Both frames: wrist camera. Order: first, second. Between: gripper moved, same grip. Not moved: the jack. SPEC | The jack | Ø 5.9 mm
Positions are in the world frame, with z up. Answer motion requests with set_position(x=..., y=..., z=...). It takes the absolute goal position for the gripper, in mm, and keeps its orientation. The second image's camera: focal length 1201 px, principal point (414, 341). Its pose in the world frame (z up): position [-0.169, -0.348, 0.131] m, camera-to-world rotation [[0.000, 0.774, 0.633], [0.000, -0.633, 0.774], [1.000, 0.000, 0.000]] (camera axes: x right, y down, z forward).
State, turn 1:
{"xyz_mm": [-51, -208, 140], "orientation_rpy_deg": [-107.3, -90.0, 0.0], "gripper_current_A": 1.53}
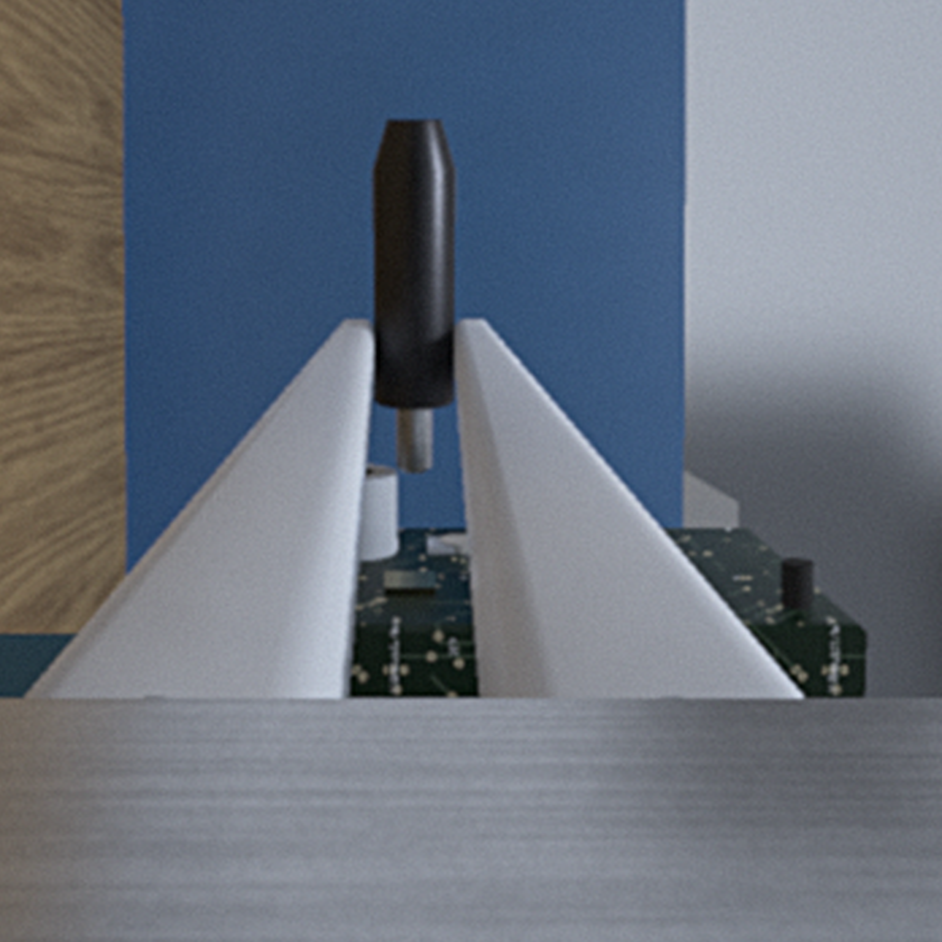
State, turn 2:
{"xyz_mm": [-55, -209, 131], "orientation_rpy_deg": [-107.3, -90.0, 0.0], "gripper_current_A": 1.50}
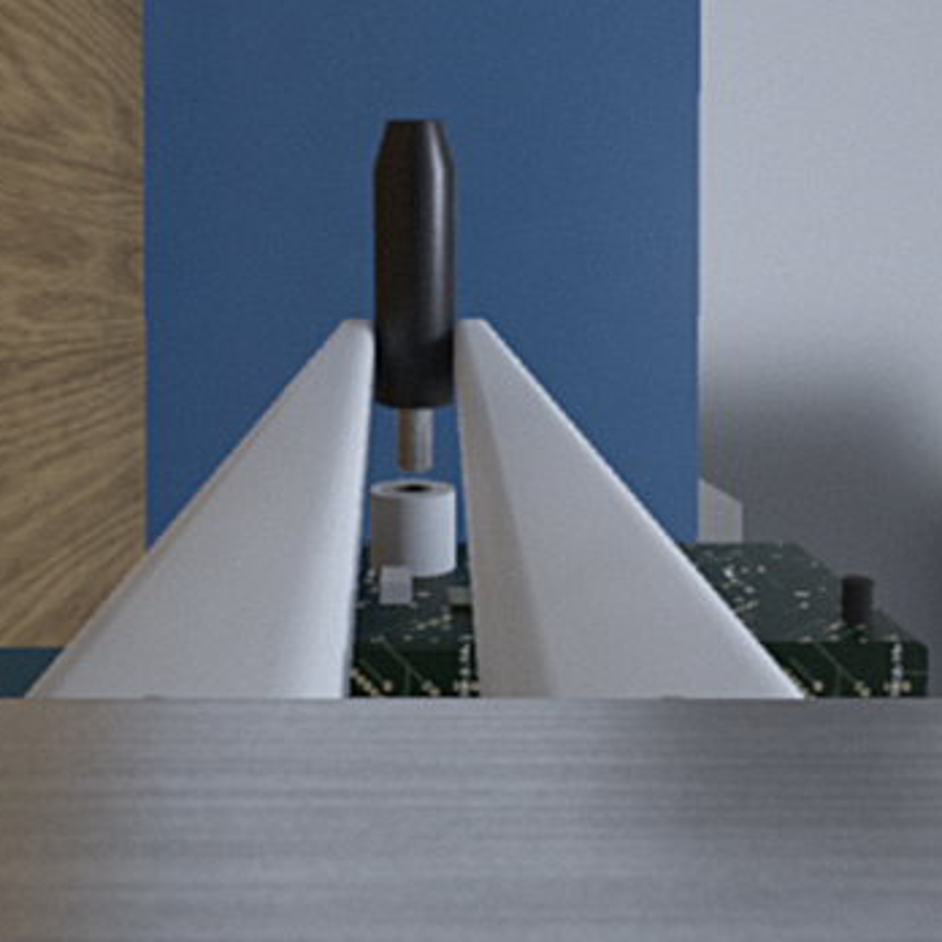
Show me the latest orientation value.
[-107.3, -90.0, 0.0]

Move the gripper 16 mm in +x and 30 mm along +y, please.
set_position(x=-39, y=-179, z=131)
